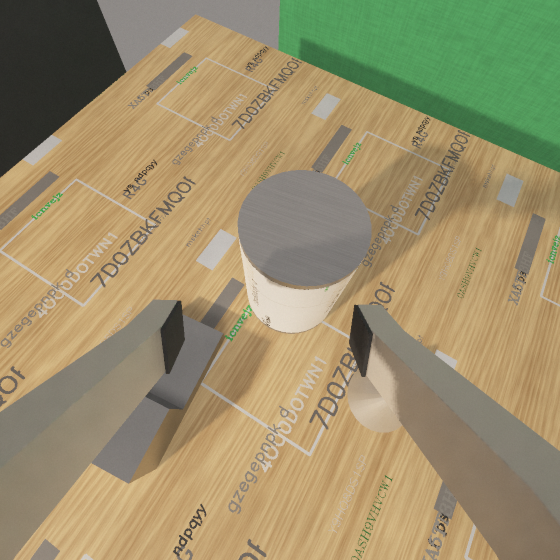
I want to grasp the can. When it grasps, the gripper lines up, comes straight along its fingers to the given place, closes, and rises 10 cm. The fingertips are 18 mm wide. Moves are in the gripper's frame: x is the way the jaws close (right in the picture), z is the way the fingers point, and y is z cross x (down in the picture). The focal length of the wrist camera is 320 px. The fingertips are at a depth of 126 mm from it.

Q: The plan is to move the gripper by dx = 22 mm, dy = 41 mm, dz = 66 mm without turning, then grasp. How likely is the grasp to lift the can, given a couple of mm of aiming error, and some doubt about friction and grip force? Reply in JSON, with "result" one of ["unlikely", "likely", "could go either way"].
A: {"result": "unlikely"}

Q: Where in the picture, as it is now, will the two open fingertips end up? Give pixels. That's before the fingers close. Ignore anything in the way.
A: (249, 325) and (353, 327)

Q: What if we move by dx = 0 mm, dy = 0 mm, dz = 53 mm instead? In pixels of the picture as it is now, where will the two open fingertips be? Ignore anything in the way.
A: (208, 271) and (329, 274)

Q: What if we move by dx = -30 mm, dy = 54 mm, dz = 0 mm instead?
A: (125, 422) and (271, 424)

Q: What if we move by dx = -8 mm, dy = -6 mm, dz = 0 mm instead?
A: (161, 305) and (333, 309)

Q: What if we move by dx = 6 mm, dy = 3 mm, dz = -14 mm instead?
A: (189, 347) and (374, 351)
